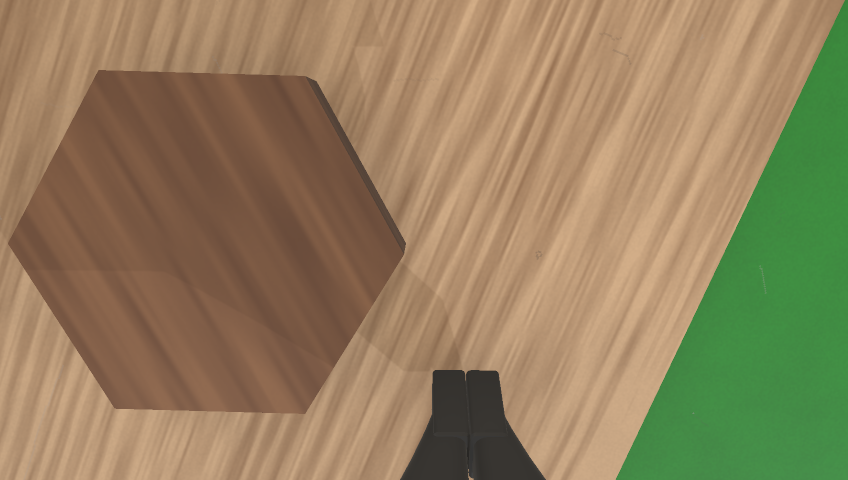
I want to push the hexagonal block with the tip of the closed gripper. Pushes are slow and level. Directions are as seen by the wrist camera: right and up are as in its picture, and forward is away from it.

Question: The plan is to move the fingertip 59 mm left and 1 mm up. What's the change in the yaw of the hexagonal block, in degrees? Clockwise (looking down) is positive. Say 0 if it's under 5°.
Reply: 31
